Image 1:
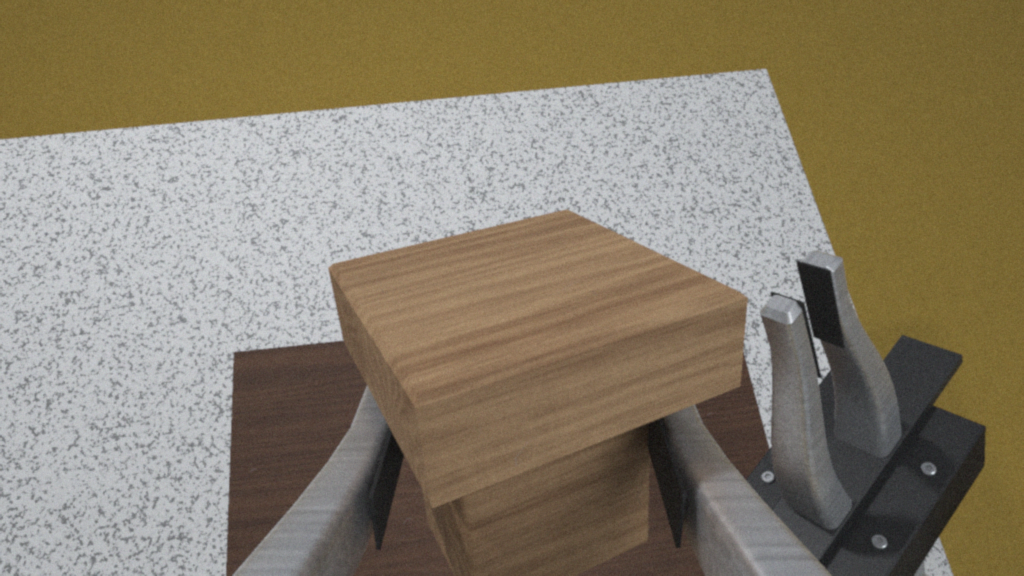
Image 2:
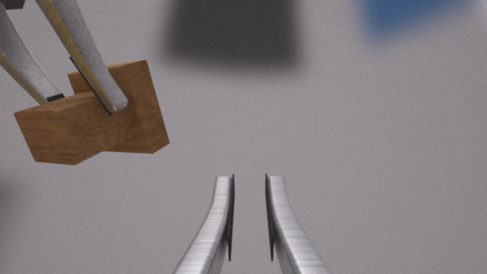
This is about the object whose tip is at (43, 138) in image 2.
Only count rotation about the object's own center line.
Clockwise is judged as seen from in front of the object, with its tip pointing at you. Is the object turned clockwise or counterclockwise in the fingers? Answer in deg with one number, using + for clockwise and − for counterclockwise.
26.7

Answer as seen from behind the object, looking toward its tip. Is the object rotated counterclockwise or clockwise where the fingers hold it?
Counterclockwise

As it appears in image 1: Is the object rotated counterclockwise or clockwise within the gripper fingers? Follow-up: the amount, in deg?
Counterclockwise, 26.7 degrees
